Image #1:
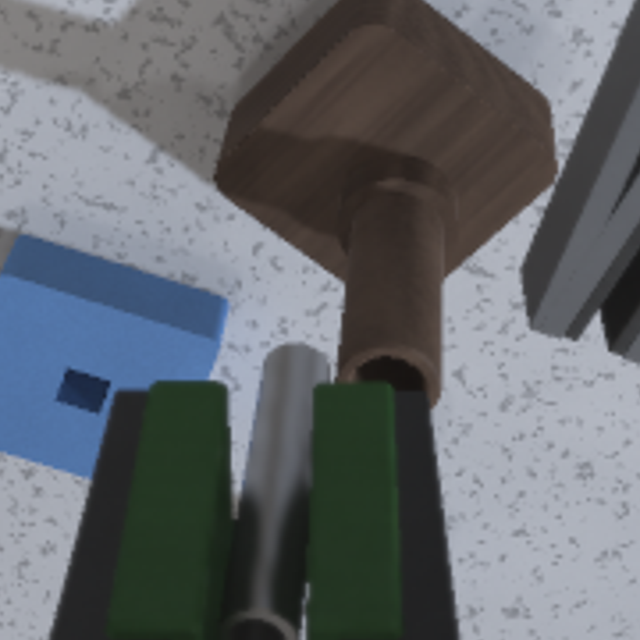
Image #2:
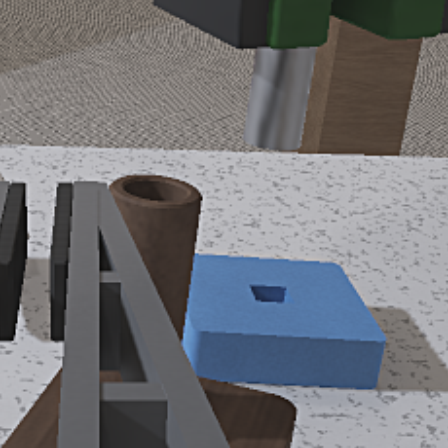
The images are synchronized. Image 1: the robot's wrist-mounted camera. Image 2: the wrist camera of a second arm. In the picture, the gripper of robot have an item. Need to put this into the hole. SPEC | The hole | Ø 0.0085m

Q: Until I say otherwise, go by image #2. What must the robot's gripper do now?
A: Move the item 13.6 mm left and 5.1 mm farther from the camera. Then push it straight in.

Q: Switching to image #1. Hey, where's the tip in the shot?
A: [297, 369]

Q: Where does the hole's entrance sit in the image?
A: [388, 387]

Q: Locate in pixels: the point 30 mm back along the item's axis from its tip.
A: [259, 628]

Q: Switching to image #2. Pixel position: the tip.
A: [271, 141]

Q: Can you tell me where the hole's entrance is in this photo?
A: [156, 189]

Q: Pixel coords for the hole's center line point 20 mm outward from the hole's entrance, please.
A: [174, 38]

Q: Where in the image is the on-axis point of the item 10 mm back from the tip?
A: [284, 62]

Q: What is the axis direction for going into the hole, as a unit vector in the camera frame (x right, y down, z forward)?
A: [-0.10, 0.92, 0.37]

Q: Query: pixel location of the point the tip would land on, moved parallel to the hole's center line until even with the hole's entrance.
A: [259, 216]

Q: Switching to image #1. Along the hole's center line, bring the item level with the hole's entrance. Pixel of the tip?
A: [306, 304]
